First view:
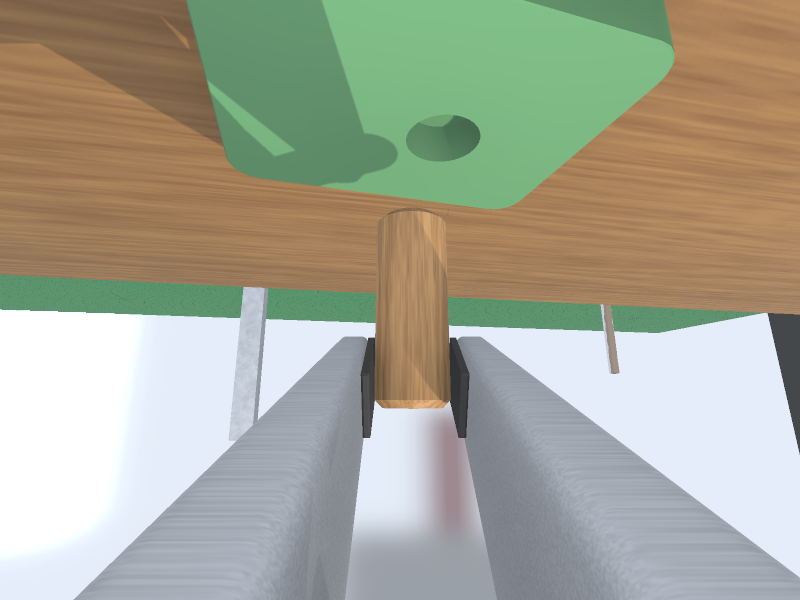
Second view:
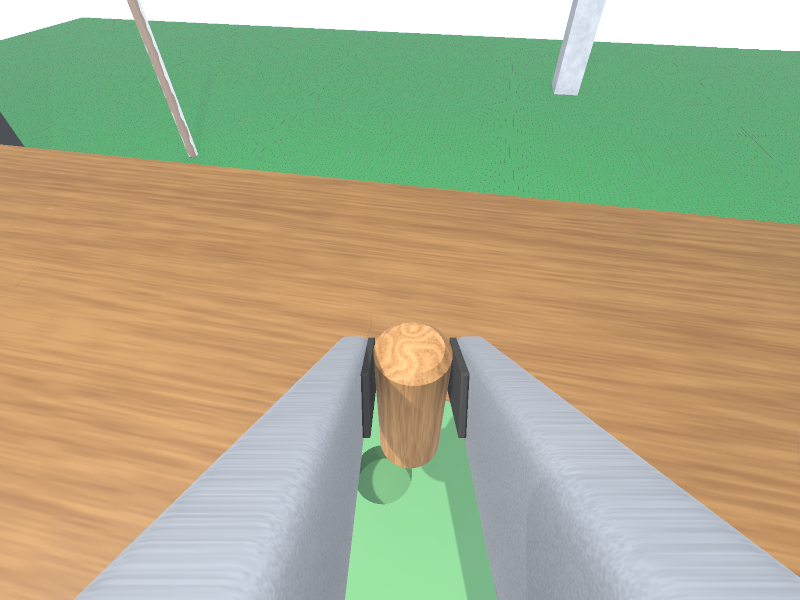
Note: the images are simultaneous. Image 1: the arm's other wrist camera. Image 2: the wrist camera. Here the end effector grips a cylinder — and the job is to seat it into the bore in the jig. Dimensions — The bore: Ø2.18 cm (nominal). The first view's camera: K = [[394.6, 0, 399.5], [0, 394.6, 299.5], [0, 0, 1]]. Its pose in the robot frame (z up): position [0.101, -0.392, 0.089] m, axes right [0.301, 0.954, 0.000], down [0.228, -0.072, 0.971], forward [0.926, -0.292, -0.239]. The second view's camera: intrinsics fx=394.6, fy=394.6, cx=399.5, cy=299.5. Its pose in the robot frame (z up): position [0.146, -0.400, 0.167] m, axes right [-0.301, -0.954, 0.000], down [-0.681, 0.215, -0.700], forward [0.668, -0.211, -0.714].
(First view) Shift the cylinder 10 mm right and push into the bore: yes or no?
Yes. It's already straight, so go ahead.
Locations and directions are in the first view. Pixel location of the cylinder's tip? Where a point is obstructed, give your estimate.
(411, 220)
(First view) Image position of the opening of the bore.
(442, 140)
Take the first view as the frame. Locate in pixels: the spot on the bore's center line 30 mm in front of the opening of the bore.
(445, 235)
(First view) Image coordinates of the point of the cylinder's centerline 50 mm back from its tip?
(412, 403)
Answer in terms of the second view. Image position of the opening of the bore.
(383, 473)
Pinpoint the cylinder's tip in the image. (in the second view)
(409, 441)
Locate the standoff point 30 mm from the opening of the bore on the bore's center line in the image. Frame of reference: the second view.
(380, 437)
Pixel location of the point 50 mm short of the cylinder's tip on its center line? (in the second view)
(413, 349)
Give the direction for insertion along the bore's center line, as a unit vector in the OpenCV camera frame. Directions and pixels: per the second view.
[0.00, 0.70, 0.71]
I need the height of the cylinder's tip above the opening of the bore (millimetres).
25 mm
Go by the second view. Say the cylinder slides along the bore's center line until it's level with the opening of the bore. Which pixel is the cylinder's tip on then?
(408, 471)
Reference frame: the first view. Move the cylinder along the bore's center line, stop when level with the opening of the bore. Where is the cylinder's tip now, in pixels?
(410, 141)
